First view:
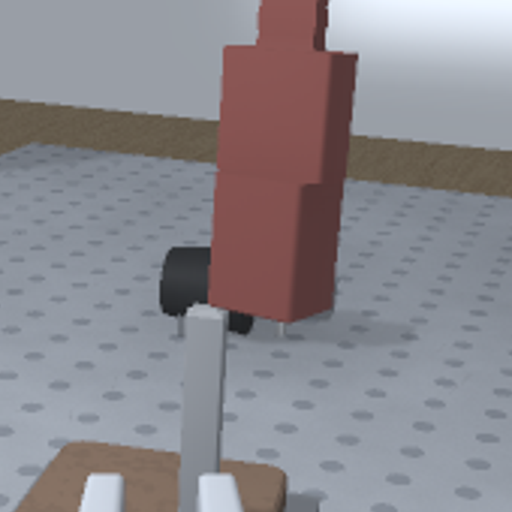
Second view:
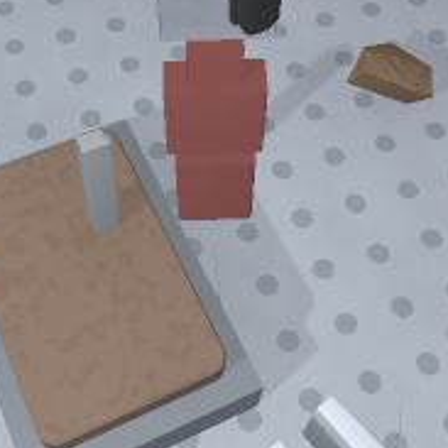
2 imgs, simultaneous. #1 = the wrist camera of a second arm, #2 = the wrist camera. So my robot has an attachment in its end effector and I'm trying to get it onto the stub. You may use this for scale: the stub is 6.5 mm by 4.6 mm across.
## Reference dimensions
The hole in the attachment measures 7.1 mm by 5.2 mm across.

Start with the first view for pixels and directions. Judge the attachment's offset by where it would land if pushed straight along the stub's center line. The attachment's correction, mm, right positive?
-10 mm
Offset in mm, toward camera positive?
30 mm
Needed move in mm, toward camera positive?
-30 mm
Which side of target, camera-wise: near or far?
Near.
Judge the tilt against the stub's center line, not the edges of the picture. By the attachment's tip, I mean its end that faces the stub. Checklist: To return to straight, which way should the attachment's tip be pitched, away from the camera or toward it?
The tip should be pitched 5° away from the camera.
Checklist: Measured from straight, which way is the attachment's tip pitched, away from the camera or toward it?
The tip is pitched 5° toward the camera.
